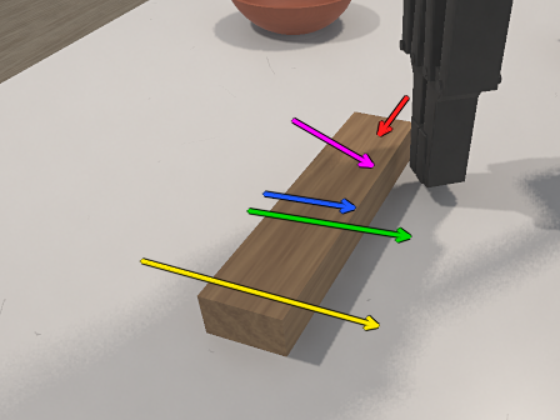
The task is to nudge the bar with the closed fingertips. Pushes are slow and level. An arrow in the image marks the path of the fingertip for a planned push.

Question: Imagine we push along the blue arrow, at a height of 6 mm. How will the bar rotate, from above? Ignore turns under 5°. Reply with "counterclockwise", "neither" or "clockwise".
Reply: clockwise

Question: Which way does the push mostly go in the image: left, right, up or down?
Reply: right

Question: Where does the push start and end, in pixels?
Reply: From [265, 193] to [352, 207]
